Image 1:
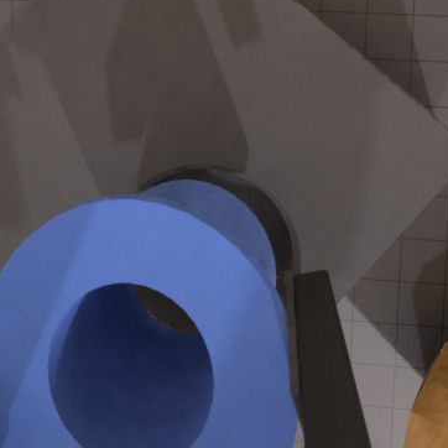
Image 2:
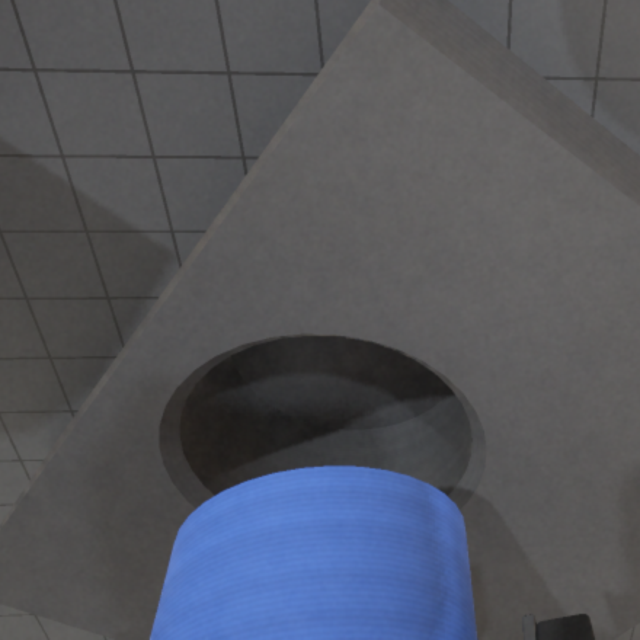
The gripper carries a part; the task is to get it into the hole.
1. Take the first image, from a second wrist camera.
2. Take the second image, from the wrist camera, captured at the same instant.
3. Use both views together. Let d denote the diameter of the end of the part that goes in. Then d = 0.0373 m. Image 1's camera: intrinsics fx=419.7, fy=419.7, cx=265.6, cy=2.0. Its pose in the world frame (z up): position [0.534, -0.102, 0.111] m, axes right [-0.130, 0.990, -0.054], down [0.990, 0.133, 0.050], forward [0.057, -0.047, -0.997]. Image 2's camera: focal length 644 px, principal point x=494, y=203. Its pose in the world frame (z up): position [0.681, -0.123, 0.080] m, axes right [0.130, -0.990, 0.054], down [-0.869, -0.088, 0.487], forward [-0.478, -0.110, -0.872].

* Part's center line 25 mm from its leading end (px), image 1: x=135, y=362
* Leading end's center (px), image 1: x=188, y=269
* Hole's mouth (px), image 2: x=327, y=457

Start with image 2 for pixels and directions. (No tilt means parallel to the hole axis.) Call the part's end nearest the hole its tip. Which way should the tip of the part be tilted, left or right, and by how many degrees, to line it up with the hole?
Right, 6.6 degrees

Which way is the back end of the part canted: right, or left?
It's canted right.
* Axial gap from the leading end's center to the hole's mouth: 11 mm
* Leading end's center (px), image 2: x=326, y=548
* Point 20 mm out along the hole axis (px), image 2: x=297, y=600
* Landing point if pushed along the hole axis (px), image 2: x=338, y=479
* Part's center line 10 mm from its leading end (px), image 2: x=320, y=631
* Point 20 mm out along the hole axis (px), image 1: x=183, y=328

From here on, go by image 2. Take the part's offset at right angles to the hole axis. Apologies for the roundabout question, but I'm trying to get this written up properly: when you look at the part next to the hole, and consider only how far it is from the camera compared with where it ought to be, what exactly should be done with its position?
Move it closer to the camera
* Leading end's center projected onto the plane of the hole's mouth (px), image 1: x=199, y=238
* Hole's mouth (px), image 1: x=204, y=258
